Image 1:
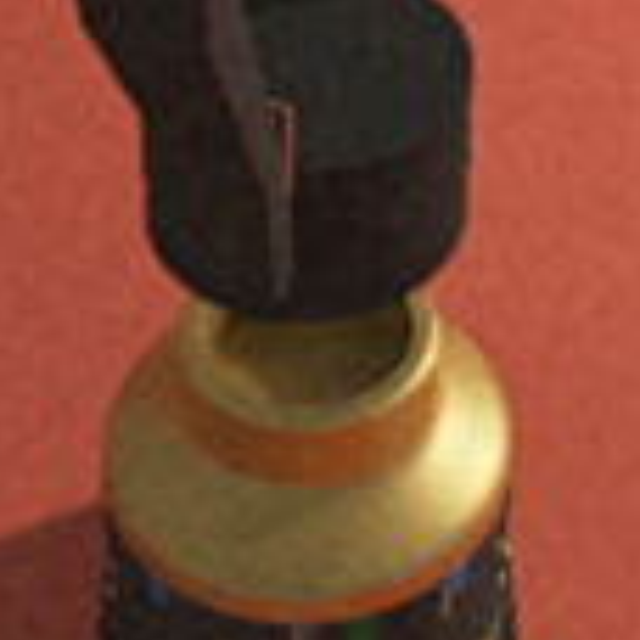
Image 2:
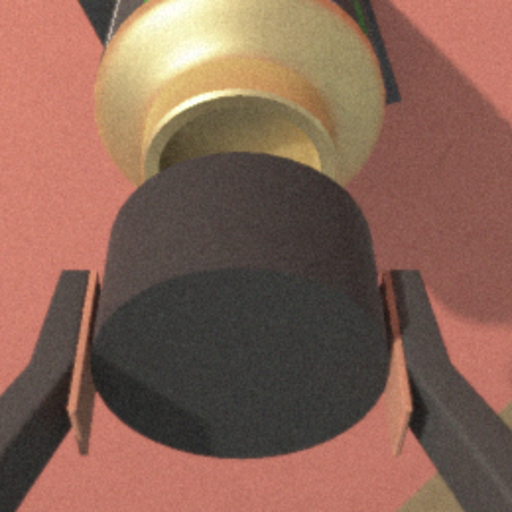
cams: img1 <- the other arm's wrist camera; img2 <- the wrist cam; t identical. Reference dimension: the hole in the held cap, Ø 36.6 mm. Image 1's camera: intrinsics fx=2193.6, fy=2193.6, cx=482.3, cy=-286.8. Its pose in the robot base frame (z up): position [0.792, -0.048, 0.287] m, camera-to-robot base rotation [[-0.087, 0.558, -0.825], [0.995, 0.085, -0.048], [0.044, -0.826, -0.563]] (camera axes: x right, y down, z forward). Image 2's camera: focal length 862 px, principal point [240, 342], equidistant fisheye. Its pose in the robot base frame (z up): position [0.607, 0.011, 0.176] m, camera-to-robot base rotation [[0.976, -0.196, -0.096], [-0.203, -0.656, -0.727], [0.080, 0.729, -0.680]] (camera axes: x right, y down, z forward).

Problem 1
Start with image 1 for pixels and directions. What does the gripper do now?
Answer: It's lined up and straight, so guide it straight on.
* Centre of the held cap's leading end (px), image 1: [306, 207]
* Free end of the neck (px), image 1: [308, 326]
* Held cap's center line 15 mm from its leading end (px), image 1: [306, 115]
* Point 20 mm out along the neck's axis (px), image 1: [307, 212]
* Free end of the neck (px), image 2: [239, 175]
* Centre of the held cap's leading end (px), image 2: [240, 257]
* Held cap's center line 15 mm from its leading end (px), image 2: [240, 328]
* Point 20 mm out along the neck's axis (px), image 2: [239, 252]
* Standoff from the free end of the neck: 21.0 mm
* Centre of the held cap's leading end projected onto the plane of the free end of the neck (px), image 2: [240, 175]
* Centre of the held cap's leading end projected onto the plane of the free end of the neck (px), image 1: [307, 326]
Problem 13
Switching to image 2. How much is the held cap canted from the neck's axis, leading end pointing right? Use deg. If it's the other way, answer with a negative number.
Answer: +0.1
